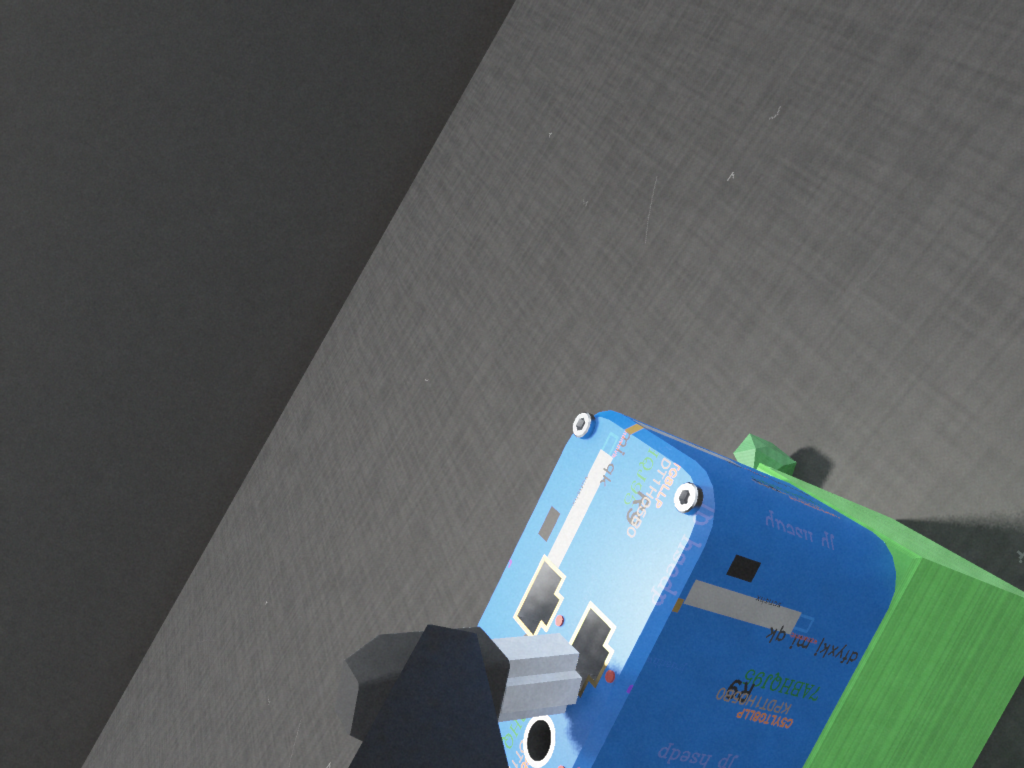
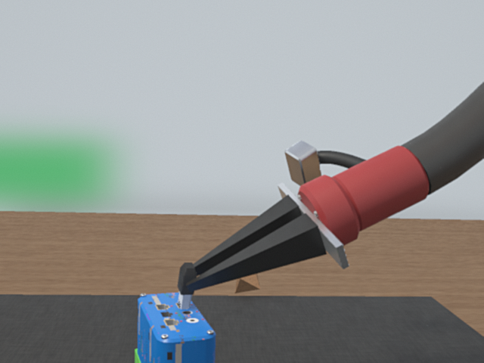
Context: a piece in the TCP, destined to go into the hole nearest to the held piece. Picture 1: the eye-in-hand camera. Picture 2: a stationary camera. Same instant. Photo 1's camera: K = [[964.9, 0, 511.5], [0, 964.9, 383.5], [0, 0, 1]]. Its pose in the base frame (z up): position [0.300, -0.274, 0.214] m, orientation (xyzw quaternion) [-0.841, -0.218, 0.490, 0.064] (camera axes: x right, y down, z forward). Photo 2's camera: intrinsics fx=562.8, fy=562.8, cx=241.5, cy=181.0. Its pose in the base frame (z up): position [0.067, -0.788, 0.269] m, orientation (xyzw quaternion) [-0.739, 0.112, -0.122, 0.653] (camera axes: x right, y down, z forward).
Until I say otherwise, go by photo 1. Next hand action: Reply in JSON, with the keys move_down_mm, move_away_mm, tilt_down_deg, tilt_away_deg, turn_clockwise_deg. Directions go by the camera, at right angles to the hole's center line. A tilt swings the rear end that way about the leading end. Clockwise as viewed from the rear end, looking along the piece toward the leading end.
{"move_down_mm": -4.7, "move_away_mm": -2.5, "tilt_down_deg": -15, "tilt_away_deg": -4, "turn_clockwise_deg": 1}
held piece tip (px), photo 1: (563, 672)
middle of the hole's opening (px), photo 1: (585, 648)
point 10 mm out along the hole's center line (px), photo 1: (540, 637)
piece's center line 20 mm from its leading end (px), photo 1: (460, 684)
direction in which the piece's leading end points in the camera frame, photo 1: [0.86, 0.06, 0.50]
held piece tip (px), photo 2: (183, 305)
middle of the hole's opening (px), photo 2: (182, 305)
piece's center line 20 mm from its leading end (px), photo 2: (186, 285)
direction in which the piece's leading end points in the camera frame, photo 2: [-0.17, 0.92, 0.35]
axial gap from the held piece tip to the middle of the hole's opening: 1.8 mm
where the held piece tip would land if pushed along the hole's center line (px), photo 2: (183, 307)
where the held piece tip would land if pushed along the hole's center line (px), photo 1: (571, 674)
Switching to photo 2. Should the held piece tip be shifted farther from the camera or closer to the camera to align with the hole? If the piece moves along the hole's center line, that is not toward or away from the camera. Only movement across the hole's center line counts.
farther
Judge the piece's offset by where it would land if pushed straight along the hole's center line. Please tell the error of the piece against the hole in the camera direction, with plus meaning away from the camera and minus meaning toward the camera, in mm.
-5.3 mm
